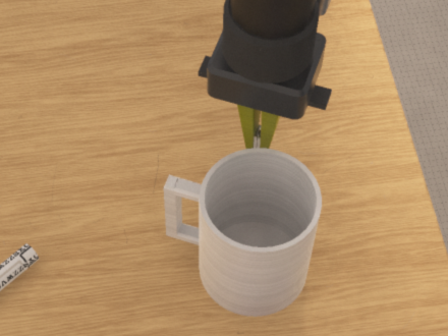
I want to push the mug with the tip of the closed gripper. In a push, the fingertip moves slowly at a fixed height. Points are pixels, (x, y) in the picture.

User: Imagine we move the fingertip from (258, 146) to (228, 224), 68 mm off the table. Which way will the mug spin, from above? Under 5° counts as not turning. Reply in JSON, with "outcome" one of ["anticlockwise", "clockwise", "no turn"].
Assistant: {"outcome": "anticlockwise"}
